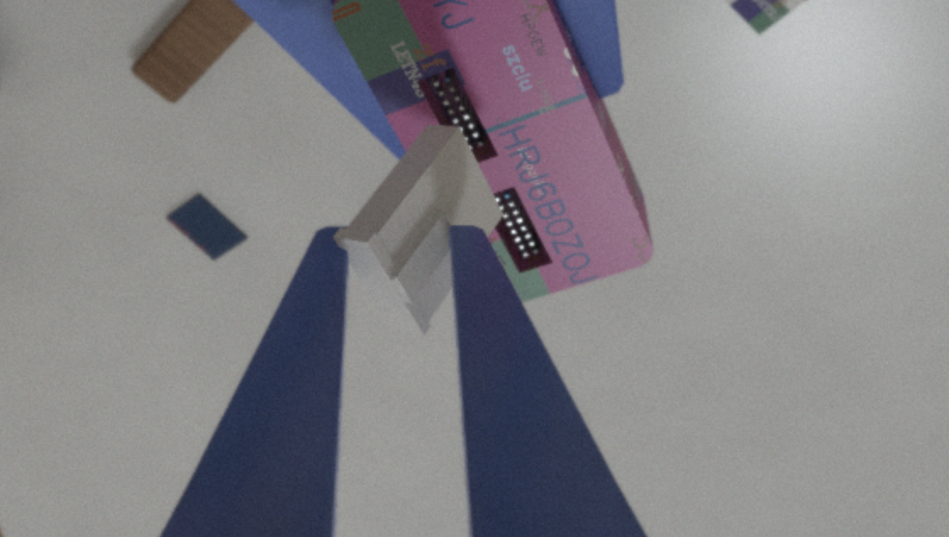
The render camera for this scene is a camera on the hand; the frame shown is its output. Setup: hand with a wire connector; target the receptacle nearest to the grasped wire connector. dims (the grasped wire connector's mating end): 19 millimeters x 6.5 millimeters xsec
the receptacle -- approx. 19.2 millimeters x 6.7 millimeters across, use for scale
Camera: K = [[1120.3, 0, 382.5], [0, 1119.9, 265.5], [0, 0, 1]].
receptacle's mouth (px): (458, 119)
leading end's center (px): (467, 169)
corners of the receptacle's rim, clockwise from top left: (416, 81), (453, 67), (498, 155), (463, 168)
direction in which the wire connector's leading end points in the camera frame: [0.53, -0.72, 0.45]
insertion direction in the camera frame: [0.07, -0.65, 0.76]

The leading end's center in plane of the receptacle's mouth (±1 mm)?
no
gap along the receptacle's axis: 14 mm
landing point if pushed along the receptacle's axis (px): (468, 122)

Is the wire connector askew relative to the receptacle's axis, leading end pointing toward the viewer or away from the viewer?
toward

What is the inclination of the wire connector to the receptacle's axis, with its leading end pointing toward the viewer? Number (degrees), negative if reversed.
16

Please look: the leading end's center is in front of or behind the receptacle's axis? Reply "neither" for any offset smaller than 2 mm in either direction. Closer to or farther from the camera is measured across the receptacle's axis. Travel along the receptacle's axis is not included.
neither

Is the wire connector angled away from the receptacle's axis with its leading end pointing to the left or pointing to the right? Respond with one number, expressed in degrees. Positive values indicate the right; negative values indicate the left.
29

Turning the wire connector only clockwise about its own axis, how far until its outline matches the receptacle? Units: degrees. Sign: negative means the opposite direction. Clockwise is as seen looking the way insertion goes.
-2

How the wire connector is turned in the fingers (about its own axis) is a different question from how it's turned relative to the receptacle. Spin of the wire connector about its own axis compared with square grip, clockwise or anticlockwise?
anticlockwise
